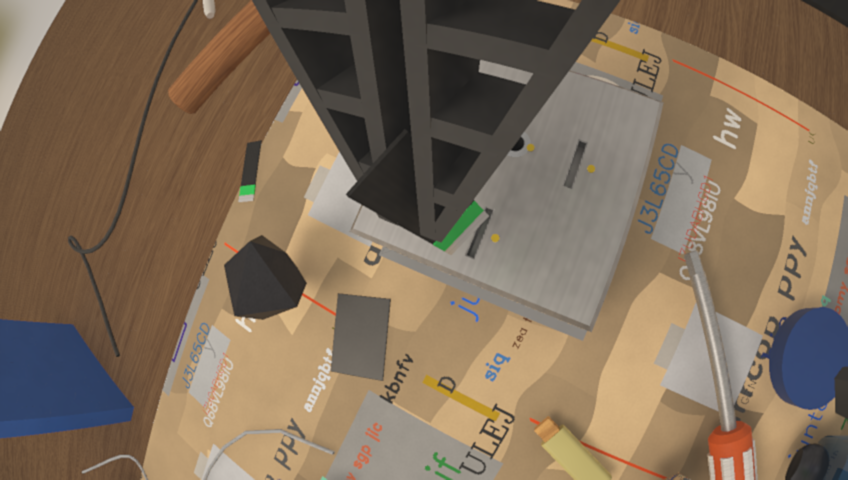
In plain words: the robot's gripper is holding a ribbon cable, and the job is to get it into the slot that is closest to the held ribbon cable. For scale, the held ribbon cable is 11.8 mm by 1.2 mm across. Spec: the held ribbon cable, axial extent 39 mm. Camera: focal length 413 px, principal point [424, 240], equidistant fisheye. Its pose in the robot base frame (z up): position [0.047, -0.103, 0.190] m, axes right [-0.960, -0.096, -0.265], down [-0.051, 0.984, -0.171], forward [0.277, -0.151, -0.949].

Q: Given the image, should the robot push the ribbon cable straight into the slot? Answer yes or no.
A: No. Swing the ribbon cable's rear end 8.6° to the right and 3.7° toward the bottom of the picture, pivoting on its tip. Roll it 23.0° anticlockwise, as seen from its rear end. Move the ribbon cable 1.1 mm to the right and 2.4 mm toward the top of the picture. Then guide it straight in.

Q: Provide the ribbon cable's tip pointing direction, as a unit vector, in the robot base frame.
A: [-0.15, 0.05, -0.99]

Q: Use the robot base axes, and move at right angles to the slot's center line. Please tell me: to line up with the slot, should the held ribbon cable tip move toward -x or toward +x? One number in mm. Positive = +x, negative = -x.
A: -0.9

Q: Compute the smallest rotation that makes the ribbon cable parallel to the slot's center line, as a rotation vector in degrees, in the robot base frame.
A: [-3, -9, 0]

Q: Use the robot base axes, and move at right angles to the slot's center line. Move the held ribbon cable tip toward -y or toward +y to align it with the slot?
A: -y

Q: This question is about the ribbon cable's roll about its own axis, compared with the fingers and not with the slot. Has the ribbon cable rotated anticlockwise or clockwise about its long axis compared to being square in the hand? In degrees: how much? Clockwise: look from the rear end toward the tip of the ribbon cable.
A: 23.0° clockwise

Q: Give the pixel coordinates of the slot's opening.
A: [479, 232]

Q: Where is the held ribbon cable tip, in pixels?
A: [468, 233]

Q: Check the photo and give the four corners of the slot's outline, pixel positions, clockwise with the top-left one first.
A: [485, 207], [493, 209], [473, 257], [466, 254]

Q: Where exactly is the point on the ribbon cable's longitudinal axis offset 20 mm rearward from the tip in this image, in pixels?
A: [432, 206]

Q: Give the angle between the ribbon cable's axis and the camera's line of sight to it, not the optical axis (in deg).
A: 22.9

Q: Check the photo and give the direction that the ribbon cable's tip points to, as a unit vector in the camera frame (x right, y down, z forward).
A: [0.40, 0.23, 0.89]

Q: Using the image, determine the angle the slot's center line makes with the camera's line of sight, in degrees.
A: 13.4

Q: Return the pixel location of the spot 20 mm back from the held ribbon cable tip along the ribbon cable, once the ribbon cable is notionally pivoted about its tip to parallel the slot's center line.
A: [449, 212]

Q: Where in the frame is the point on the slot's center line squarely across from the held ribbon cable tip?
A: [473, 222]
